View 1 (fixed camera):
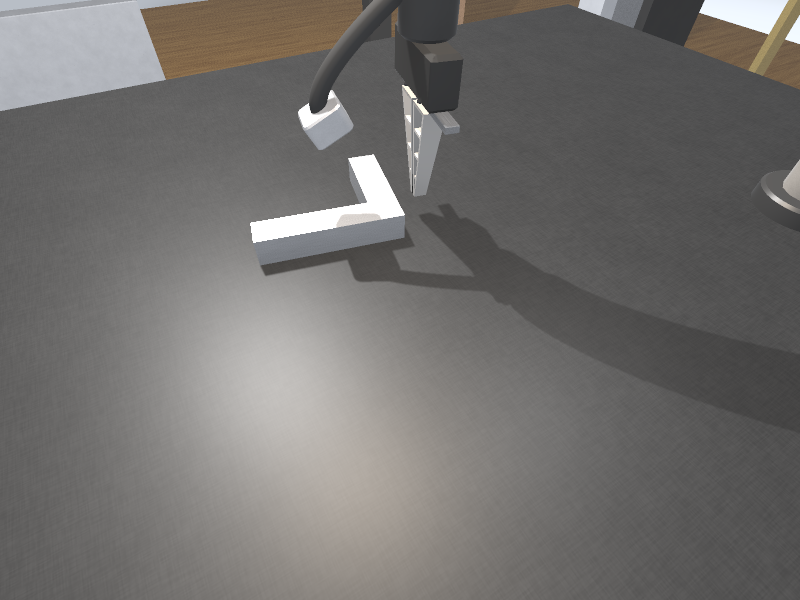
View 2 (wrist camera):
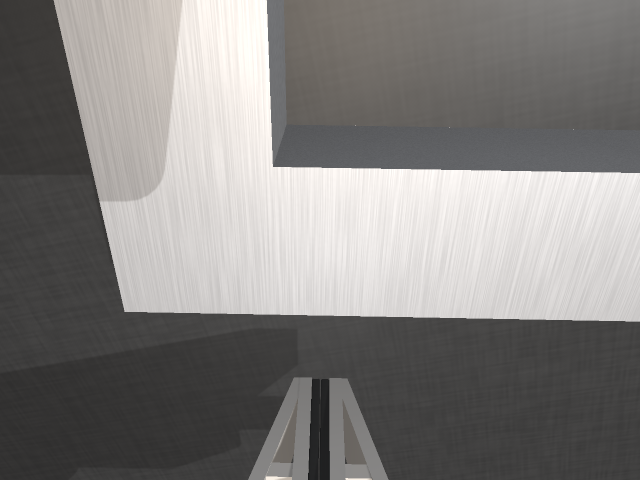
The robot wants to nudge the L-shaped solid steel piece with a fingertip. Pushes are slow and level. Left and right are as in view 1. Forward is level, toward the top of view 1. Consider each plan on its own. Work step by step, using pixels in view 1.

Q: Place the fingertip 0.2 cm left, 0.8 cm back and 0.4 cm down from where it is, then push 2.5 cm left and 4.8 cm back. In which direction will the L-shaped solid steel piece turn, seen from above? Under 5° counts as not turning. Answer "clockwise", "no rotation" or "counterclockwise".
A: Center of mass: (346, 213)
Path: (416, 201) to (389, 232)
Looking along the push, its line passes 5.3 cm left of the center of mass.
Pushing on the left turns it clockwise.
Answer: clockwise

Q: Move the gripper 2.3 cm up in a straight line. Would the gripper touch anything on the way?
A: Path of the gripper's tip: (418, 192) to (419, 171)
Height above the table: 2.2 cm to 4.6 cm
Nothing is in the way.
Answer: No.

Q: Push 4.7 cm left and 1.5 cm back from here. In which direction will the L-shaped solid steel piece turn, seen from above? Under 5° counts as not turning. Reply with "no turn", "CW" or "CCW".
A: Center of mass: (346, 213)
Path: (418, 192) to (369, 200)
Looking along the push, its line passes 0.1 cm right of the center of mass.
That leaves almost no lever to turn it.
Answer: no turn

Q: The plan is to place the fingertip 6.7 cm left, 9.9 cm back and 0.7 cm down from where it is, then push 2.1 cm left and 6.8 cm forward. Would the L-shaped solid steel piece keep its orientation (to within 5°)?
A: Center of mass: (346, 213)
Path: (342, 267) to (326, 216)
Looking along the push, its line passes 2.0 cm left of the center of mass.
Pushing on the left turns it clockwise.
Answer: No

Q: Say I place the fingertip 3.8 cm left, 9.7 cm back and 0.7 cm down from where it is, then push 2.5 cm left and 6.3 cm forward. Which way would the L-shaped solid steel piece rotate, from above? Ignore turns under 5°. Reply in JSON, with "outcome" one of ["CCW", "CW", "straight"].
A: Center of mass: (346, 213)
Path: (376, 264) to (352, 217)
Looking along the push, its line passes 0.2 cm right of the center of mass.
That leaves almost no lever to turn it.
Answer: {"outcome": "straight"}

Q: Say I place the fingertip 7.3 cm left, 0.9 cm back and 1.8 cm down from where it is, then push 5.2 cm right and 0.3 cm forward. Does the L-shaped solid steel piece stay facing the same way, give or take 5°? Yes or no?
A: Center of mass: (346, 213)
Path: (344, 211) to (396, 210)
Looking along the push, its line passes 1.5 cm left of the center of mass.
Pushing on the left turns it clockwise.
Answer: No

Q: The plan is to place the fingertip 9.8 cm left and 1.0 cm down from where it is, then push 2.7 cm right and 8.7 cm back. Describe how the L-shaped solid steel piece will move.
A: Center of mass: (346, 213)
Path: (320, 199) to (339, 259)
Looking along the push, its line passes 2.0 cm right of the center of mass.
Pushing on the right turns it counterclockwise.
Answer: It slides, and turns counterclockwise by about 25° (seen from above).

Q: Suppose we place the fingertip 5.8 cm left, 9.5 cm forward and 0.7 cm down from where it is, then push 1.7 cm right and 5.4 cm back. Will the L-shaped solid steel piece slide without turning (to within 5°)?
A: Center of mass: (346, 213)
Path: (364, 148) to (378, 174)
Looking along the push, its line passes 4.6 cm left of the center of mass.
Pushing on the left turns it clockwise.
Answer: No
